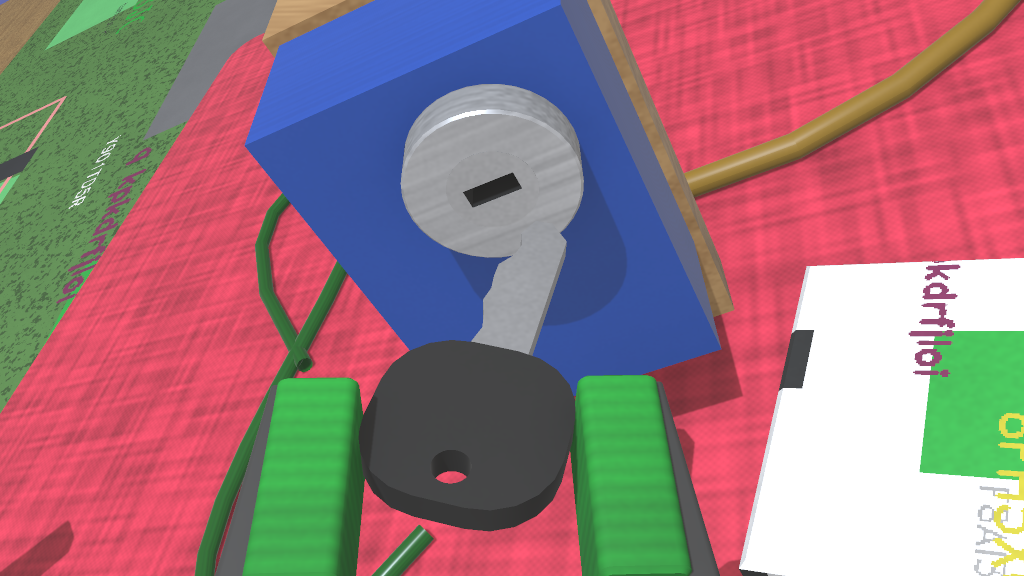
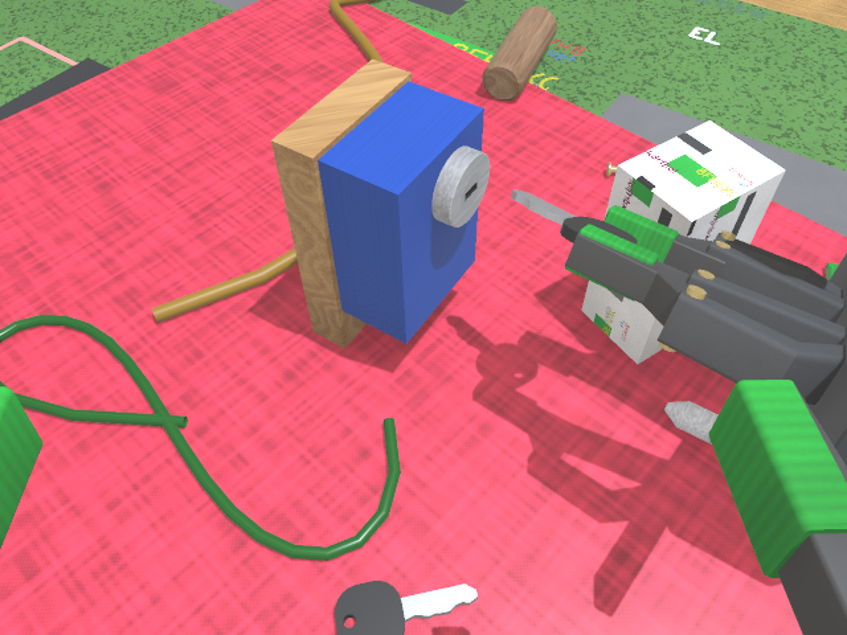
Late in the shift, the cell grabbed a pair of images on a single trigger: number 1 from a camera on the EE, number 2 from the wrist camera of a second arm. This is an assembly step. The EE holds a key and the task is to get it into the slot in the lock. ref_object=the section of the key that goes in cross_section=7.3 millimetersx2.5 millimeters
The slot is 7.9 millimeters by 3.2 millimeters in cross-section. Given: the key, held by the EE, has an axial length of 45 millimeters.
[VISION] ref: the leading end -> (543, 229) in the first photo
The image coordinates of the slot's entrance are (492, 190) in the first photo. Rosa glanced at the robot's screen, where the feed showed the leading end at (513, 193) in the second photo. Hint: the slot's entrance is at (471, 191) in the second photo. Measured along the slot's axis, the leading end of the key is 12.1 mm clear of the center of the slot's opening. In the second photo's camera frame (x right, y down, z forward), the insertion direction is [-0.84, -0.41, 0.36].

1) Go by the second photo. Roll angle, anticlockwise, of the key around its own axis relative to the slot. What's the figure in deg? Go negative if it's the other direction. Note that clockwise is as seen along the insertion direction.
-27

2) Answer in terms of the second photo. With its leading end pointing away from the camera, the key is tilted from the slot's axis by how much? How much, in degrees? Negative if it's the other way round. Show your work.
If it were straight, the key would be seen about 72° from end-on
It's seen about 57° from end-on
Its tail end leans 72 - 57 = 15° nearer to the camera, so its leading end points further from the camera
Answer: +15

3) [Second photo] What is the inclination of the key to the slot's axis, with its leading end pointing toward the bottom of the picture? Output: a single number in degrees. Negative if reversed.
-4

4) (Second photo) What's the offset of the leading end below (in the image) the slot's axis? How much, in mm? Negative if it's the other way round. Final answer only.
-4.5

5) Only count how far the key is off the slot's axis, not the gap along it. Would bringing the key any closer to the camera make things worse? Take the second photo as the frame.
No
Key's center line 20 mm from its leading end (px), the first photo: (504, 334)
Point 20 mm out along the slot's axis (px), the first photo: (492, 285)
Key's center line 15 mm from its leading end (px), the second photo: (549, 211)
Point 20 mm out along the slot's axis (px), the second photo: (524, 213)
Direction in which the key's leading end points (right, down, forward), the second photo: [-0.68, -0.47, 0.56]
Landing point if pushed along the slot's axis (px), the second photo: (481, 180)
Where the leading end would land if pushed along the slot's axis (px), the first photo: (540, 175)

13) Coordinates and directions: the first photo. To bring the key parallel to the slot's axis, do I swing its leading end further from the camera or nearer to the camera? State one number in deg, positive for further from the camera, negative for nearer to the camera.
-1
